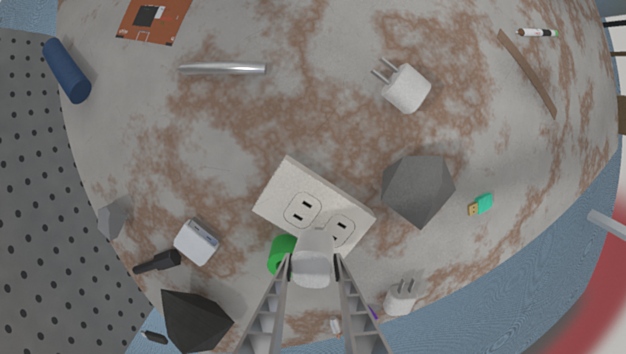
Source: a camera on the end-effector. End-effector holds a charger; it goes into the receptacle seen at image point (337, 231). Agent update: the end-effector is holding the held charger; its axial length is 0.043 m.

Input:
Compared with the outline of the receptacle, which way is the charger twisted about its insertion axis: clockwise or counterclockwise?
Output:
It's twisted counterclockwise.

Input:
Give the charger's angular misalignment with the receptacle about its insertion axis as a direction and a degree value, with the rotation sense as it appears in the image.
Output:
anticlockwise 34 deg

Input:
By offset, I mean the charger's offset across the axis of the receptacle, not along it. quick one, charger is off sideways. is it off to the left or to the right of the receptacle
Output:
to the left

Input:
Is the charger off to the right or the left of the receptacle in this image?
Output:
The left

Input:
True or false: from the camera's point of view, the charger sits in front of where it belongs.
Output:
True

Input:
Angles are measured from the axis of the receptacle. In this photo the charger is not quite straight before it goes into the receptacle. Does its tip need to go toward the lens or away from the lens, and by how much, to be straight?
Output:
Away from the lens, 2°

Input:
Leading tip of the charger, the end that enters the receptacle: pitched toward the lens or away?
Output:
Toward the lens

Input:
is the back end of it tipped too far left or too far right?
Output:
left

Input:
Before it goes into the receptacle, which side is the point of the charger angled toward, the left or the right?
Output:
It's angled toward the right.
